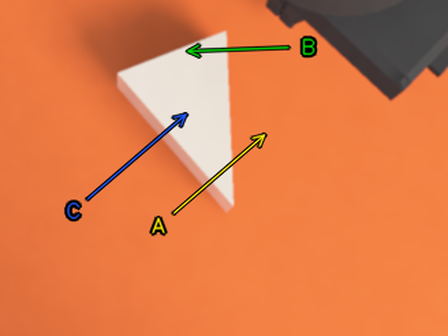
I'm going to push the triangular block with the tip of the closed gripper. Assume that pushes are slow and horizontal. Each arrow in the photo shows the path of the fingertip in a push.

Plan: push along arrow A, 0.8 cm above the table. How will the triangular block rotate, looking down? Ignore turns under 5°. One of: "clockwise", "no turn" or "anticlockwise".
anticlockwise
